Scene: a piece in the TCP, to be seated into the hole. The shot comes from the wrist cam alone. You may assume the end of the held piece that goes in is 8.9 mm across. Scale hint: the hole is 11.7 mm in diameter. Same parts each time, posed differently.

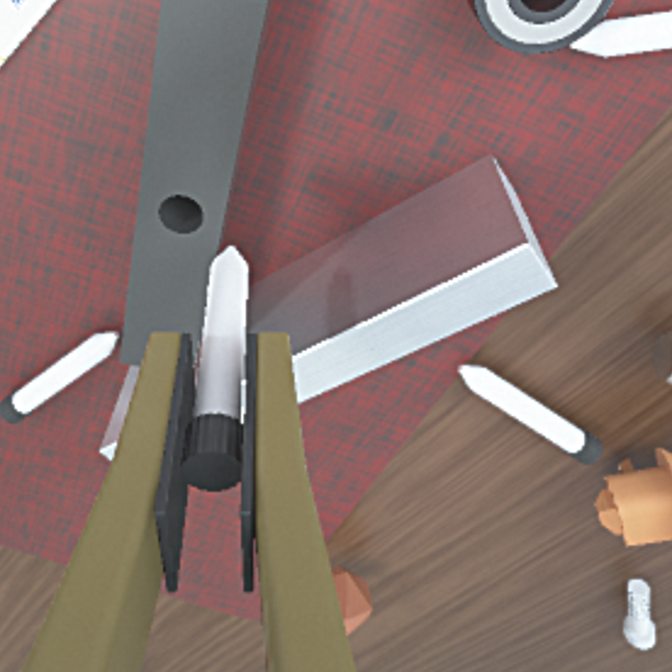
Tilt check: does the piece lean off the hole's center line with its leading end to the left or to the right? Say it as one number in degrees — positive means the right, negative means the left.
-5.2
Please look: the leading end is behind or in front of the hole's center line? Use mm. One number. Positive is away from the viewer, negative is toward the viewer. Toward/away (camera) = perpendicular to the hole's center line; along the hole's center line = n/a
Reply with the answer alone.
1.2
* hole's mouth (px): (181, 214)

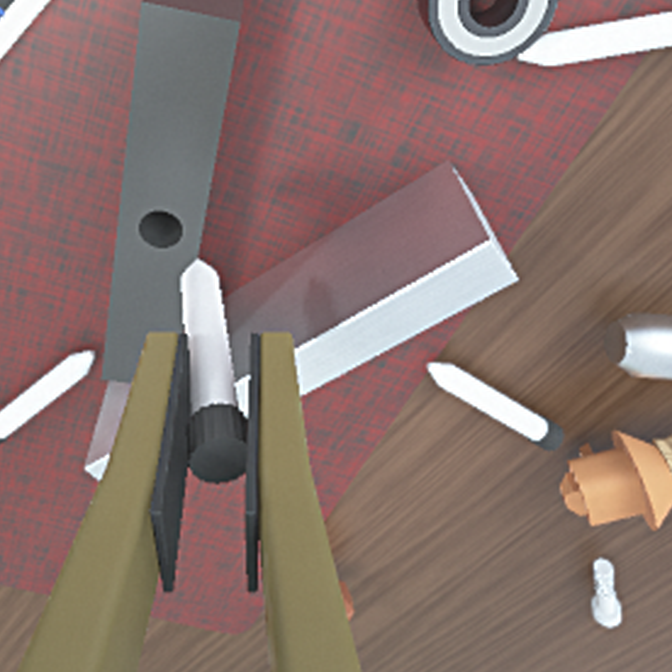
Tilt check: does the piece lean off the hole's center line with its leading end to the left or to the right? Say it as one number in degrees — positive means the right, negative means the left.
-8.2
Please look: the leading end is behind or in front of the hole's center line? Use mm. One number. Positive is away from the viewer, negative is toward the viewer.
0.6
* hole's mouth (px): (160, 229)

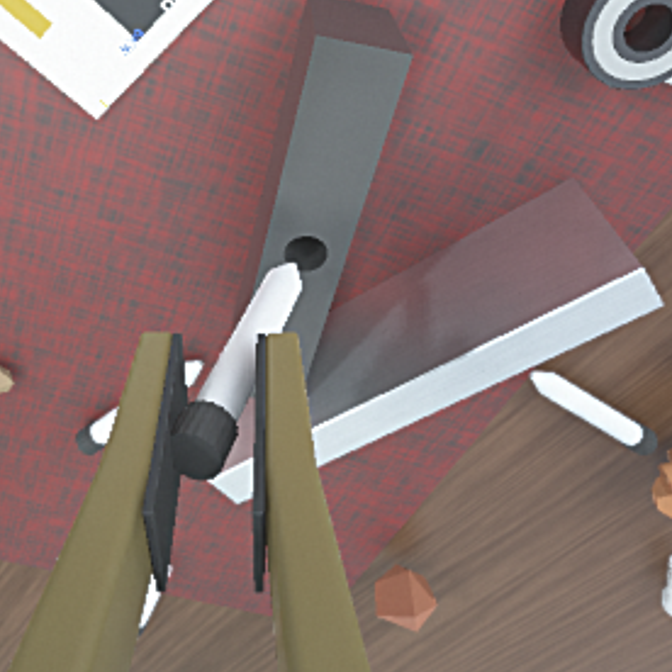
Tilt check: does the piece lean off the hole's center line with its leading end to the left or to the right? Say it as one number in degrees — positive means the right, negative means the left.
16.6
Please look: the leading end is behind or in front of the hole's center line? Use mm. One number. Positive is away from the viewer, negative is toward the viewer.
-3.4
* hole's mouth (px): (305, 254)

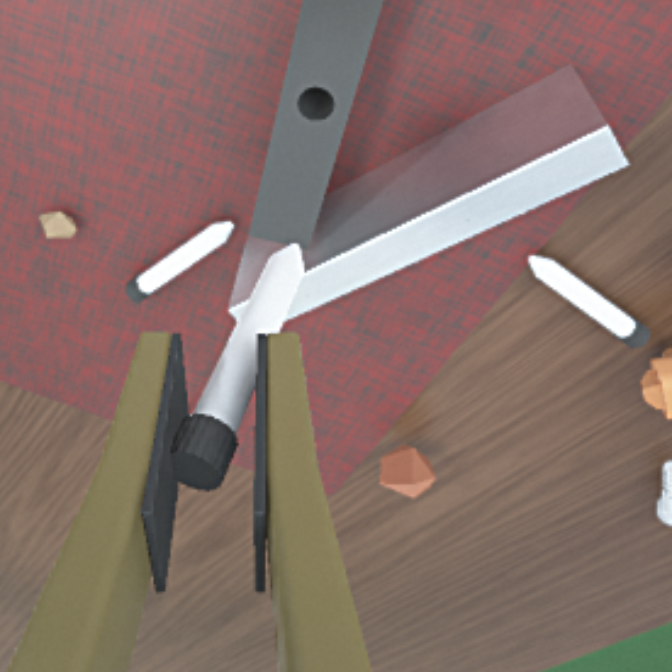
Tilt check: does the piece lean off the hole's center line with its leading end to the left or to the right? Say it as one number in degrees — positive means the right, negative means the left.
9.8
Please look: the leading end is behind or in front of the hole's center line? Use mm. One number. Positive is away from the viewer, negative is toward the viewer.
9.0
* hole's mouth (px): (315, 104)

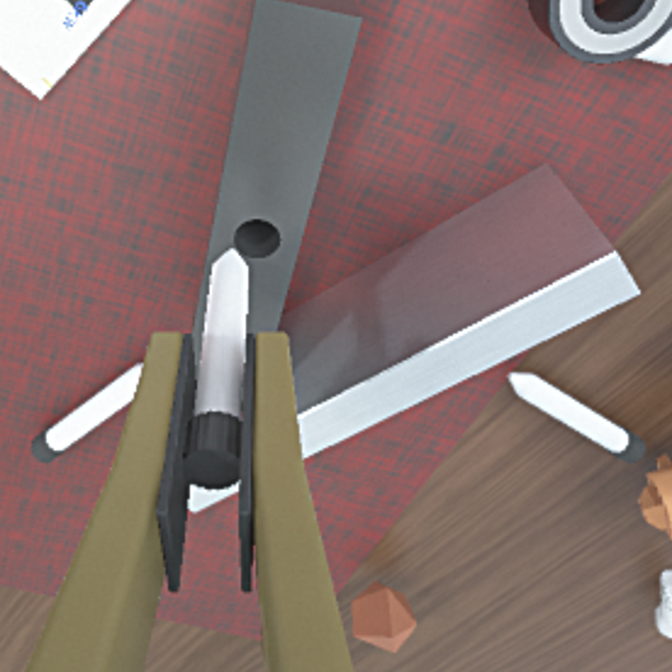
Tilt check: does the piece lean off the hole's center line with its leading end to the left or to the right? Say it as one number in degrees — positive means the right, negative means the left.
0.1
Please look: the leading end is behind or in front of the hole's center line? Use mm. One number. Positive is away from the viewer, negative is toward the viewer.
4.3
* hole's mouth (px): (257, 239)
